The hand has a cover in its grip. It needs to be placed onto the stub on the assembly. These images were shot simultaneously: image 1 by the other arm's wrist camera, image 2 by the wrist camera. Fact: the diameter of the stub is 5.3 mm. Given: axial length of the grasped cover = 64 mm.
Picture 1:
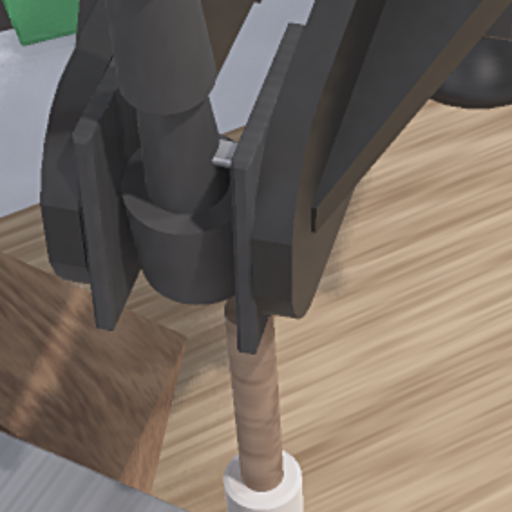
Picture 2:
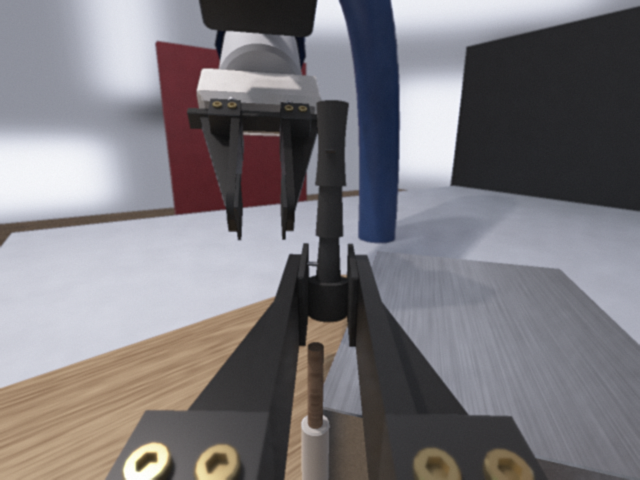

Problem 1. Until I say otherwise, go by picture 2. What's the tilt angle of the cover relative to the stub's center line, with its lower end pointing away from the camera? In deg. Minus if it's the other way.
-7

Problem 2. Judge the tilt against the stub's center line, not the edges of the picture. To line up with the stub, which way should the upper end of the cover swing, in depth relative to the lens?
Toward the lens

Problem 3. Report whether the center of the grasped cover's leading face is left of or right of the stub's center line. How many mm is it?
Right, 3.6 mm

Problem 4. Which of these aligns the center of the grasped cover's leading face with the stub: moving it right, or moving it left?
Left

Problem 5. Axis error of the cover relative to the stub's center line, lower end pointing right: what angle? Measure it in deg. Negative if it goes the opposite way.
-1

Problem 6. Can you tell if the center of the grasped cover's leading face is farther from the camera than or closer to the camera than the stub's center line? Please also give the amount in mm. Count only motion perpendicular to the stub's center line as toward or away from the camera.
Farther, 2.5 mm

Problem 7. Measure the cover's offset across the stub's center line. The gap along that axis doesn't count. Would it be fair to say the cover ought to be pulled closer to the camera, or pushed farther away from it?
pulled

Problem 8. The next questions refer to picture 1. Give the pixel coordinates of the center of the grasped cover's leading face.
[202, 255]

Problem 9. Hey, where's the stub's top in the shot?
[248, 308]

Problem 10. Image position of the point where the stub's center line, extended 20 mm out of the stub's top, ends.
[237, 168]

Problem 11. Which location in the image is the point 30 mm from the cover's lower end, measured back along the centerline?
[159, 38]

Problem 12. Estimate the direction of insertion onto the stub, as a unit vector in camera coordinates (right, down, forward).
[-0.01, 0.55, 0.83]

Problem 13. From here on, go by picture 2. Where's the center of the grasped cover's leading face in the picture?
[327, 314]

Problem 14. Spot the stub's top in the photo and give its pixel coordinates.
[315, 346]

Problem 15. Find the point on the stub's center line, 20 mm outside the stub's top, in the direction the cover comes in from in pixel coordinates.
[315, 289]

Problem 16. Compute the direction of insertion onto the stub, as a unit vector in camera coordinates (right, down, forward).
[-0.01, 0.96, 0.28]

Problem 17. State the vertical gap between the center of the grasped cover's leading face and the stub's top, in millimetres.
10.0 mm

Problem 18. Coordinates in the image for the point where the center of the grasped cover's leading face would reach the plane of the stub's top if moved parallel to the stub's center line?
[326, 342]

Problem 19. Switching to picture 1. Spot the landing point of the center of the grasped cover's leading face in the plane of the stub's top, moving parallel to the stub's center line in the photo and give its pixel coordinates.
[210, 321]
